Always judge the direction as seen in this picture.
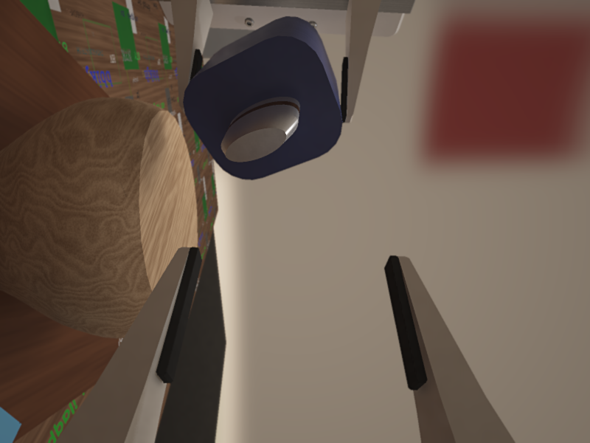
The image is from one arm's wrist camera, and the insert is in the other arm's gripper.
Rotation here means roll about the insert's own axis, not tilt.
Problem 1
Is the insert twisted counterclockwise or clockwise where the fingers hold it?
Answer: counterclockwise
